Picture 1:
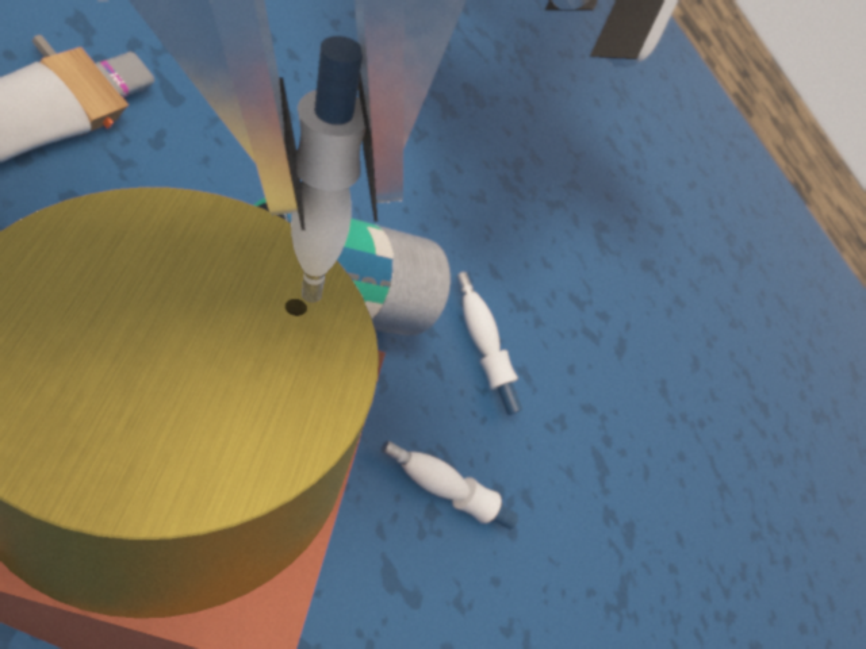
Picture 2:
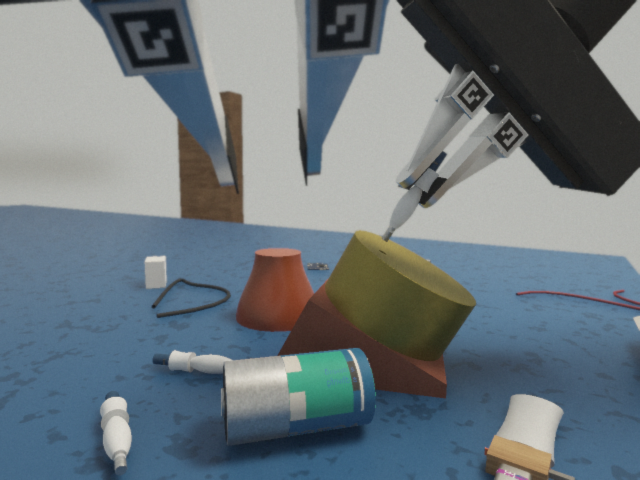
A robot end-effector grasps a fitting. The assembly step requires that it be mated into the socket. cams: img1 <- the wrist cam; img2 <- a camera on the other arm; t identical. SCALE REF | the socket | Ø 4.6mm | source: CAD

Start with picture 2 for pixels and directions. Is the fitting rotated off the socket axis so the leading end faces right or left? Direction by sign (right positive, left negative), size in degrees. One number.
-3

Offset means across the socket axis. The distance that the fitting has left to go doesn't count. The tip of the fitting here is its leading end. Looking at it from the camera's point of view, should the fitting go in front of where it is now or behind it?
front

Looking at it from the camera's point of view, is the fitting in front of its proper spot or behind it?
behind

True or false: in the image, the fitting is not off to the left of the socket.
False

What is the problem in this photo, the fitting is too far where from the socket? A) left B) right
A

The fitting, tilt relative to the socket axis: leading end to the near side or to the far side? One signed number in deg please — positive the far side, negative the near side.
-3

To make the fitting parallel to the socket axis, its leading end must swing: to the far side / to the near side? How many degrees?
Far side, 3 deg
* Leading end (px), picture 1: (311, 294)
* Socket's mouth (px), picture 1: (296, 307)
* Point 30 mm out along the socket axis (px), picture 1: (316, 199)
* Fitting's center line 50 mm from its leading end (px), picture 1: (337, 87)
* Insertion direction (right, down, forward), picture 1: [-0.25, 0.61, 0.75]
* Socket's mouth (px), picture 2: (382, 252)
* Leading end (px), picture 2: (384, 240)
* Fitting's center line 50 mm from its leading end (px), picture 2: (435, 162)
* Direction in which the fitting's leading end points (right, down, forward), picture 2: [-0.52, 0.83, 0.19]
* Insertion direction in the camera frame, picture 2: [-0.47, 0.85, 0.24]
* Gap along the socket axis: 6 mm
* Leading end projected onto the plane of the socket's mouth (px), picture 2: (378, 249)
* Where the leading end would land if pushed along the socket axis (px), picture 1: (307, 314)
